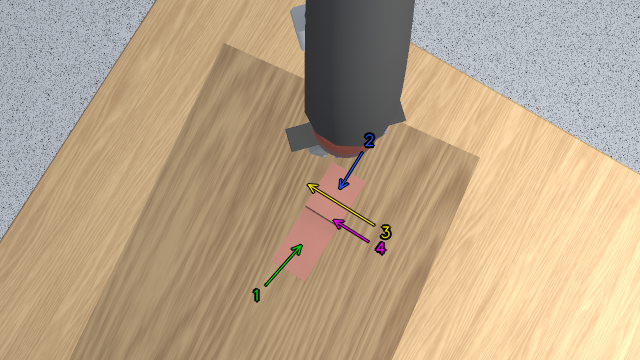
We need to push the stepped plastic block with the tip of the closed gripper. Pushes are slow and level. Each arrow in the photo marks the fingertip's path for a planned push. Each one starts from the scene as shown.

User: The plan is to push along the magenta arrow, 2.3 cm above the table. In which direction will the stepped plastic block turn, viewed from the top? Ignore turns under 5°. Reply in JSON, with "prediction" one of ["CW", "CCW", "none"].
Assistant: {"prediction": "none"}

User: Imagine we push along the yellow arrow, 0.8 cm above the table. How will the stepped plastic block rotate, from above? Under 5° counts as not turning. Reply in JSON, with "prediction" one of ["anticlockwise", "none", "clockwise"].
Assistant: {"prediction": "anticlockwise"}
